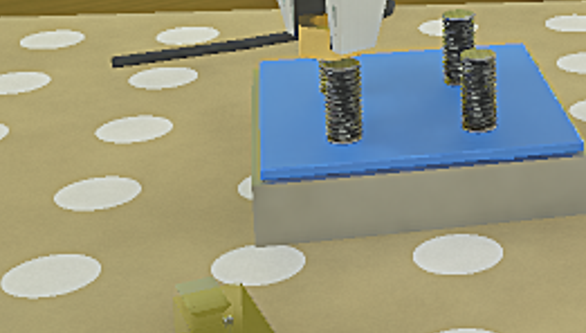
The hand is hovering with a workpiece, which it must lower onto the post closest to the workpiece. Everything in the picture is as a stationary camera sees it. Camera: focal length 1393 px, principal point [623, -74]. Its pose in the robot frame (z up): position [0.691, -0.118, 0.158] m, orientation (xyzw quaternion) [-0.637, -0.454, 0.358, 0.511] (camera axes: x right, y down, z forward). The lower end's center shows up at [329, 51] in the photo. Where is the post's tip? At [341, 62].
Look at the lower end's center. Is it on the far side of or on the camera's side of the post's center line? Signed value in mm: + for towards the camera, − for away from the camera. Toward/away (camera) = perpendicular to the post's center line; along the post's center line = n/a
-3.2

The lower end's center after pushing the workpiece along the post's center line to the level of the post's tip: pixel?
[330, 59]

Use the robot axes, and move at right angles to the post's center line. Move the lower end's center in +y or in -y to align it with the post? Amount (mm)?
+y, 2.6 mm

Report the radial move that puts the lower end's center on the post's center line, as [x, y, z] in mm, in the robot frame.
[3.6, 2.6, 0.0]

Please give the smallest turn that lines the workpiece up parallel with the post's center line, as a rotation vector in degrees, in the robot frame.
[2, -1, 0]

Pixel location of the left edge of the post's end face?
[323, 63]

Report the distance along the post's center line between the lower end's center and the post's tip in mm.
2.4 mm

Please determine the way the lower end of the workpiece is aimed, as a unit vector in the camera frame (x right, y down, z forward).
[-0.05, 0.97, 0.22]

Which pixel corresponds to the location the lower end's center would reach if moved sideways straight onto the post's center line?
[341, 54]
